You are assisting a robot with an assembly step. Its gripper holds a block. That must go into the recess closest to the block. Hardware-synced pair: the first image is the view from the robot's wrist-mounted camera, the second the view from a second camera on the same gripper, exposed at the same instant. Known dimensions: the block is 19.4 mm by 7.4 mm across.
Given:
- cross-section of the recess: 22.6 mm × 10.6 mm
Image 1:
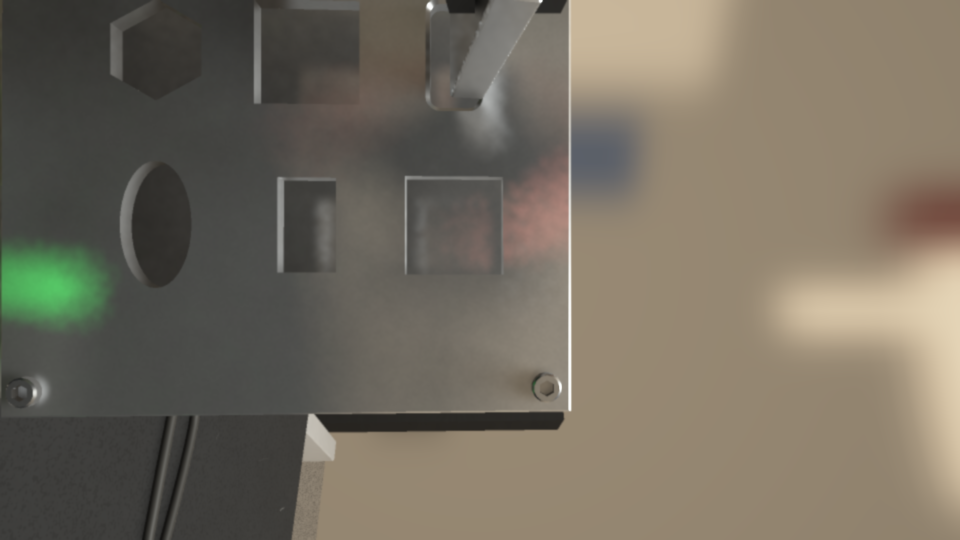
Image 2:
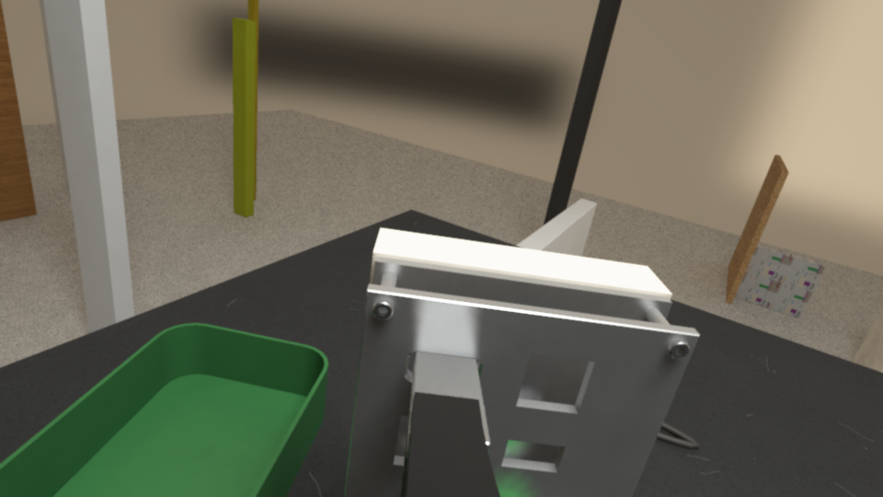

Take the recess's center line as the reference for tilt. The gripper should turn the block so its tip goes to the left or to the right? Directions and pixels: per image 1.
So the tip goes to the right.

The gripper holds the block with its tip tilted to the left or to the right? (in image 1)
The tip is tilted to the left.

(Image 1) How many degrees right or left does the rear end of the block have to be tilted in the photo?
8° left.

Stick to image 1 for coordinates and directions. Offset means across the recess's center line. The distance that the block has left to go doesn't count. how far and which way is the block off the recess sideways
2.7 mm right

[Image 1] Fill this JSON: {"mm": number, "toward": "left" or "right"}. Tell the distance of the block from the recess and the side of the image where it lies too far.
{"mm": 2.7, "toward": "right"}

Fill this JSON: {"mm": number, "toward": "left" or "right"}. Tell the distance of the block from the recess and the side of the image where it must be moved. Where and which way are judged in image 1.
{"mm": 2.7, "toward": "left"}
